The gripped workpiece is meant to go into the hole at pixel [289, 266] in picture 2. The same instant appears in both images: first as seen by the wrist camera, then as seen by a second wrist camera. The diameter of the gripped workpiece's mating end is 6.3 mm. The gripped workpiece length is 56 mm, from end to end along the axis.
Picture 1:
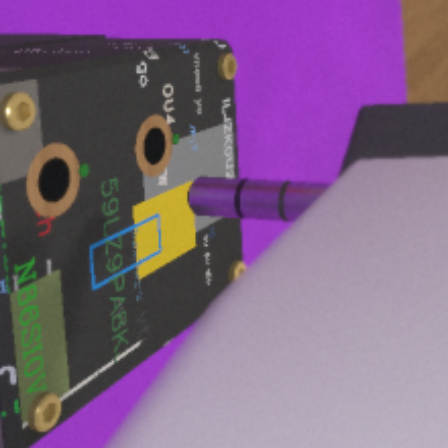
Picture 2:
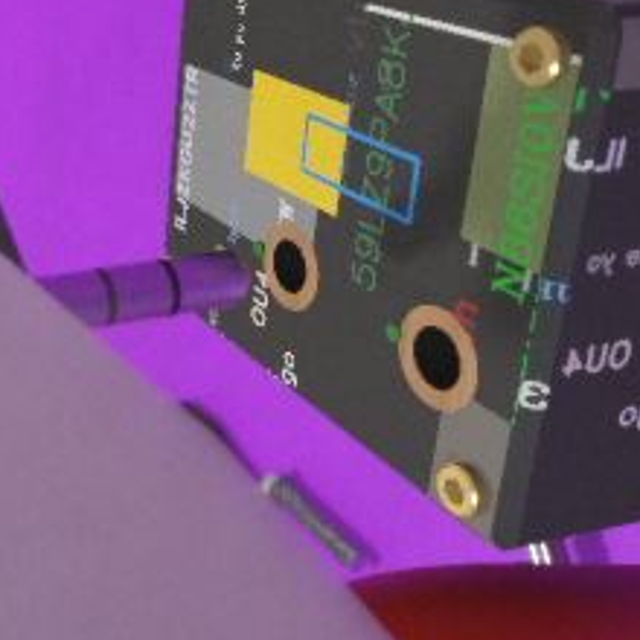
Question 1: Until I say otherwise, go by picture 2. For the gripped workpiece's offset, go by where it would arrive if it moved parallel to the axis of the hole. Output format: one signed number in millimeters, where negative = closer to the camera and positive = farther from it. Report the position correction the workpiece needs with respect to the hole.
12
